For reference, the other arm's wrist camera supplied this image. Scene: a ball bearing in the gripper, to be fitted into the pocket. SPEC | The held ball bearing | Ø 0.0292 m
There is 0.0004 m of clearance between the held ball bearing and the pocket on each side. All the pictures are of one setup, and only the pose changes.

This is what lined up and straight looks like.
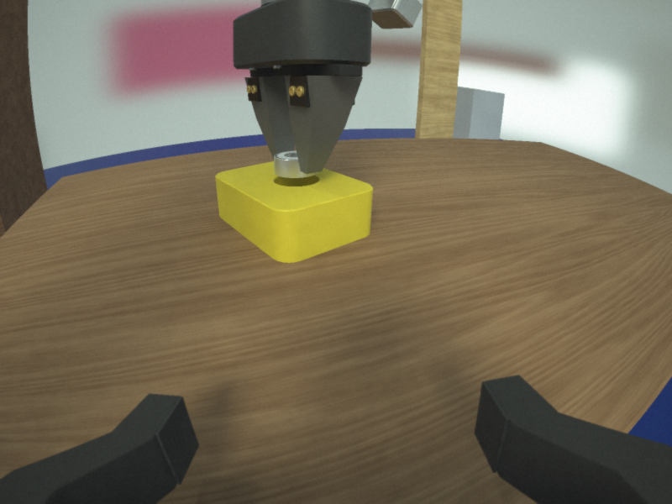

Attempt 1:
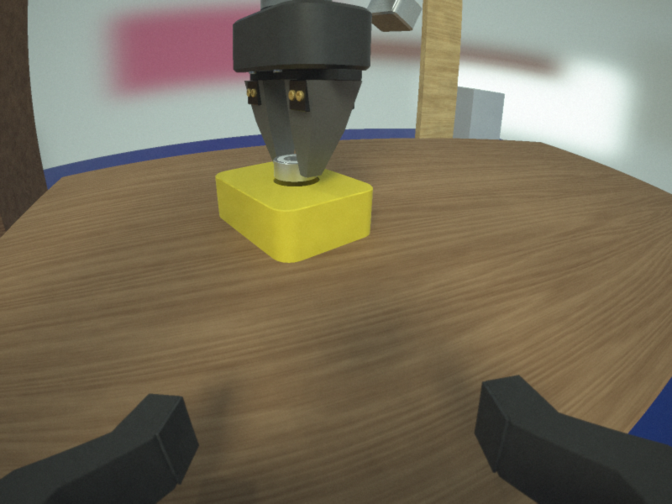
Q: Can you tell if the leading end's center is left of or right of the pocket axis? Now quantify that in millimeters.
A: 0 mm

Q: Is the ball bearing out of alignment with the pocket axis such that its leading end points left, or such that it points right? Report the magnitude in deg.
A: 0 deg
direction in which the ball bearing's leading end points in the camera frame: [-0.03, 0.88, 0.48]

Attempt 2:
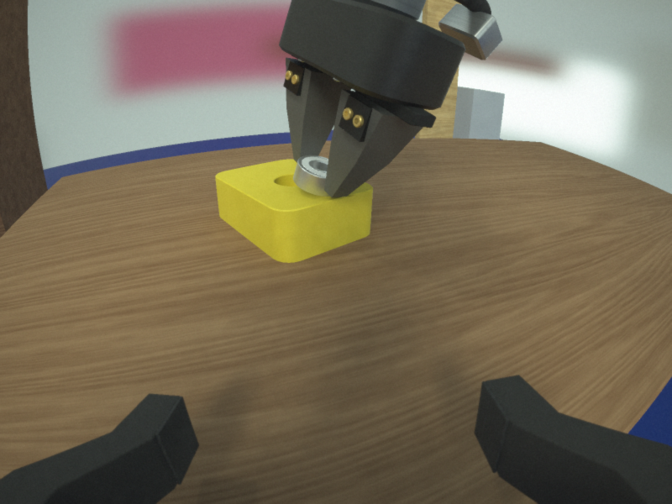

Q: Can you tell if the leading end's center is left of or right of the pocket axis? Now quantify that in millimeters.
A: right, 13 mm

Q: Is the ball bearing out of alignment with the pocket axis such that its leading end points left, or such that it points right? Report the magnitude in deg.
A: left, 15 deg
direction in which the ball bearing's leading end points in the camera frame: [-0.30, 0.75, 0.60]

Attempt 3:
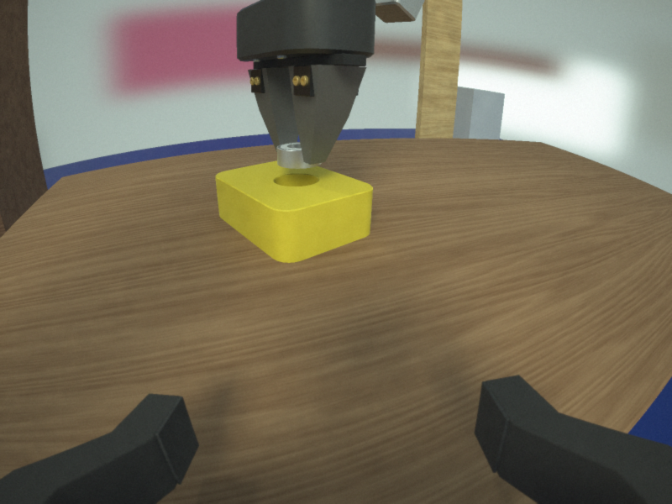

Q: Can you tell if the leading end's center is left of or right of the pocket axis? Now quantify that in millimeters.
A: right, 2 mm

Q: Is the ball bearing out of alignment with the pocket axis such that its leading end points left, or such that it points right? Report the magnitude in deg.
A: 0 deg
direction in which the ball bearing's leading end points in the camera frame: [-0.02, 0.88, 0.48]

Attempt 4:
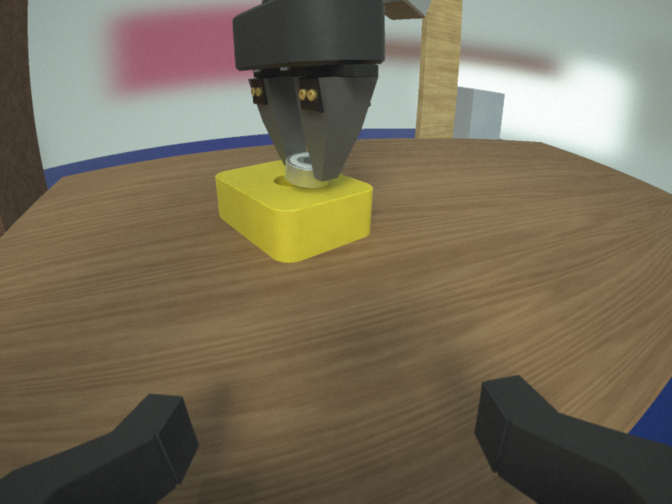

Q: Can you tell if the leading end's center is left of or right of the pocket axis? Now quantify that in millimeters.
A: right, 8 mm

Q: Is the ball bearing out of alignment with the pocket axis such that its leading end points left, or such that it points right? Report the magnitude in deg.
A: left, 6 deg
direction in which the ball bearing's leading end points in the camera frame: [-0.13, 0.80, 0.59]

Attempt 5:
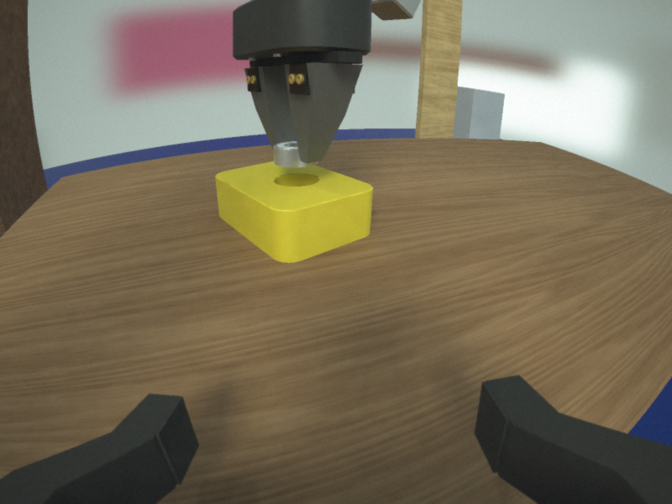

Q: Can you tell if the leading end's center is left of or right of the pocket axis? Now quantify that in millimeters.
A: 0 mm

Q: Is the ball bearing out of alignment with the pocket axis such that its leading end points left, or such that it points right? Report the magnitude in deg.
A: 0 deg
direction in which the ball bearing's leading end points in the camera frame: [-0.03, 0.88, 0.47]

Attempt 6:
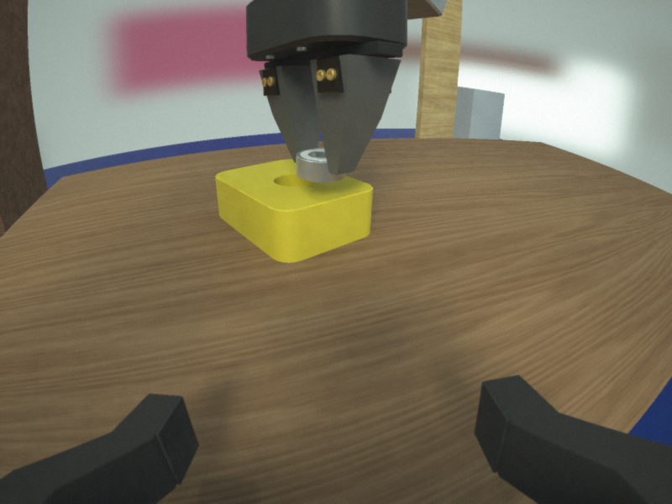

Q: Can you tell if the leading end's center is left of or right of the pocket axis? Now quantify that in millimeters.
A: right, 15 mm

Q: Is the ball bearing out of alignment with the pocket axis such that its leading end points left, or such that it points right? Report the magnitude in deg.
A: left, 2 deg
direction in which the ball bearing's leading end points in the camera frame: [-0.06, 0.85, 0.53]

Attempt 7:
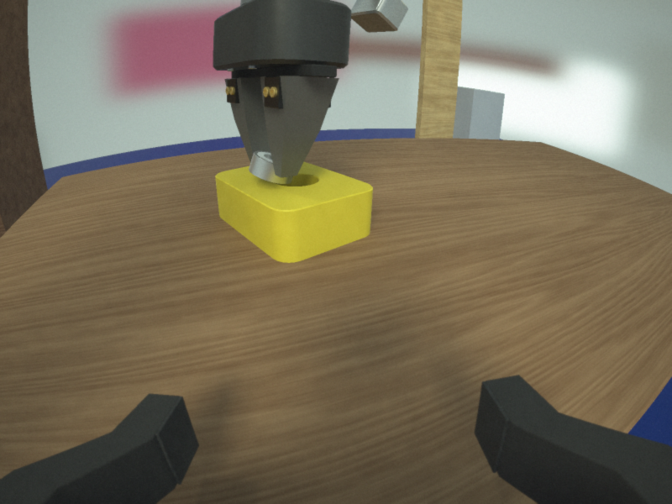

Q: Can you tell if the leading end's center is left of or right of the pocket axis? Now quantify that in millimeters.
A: left, 17 mm

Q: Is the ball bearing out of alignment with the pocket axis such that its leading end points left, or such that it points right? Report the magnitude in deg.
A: left, 20 deg
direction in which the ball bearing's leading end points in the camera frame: [-0.35, 0.84, 0.40]
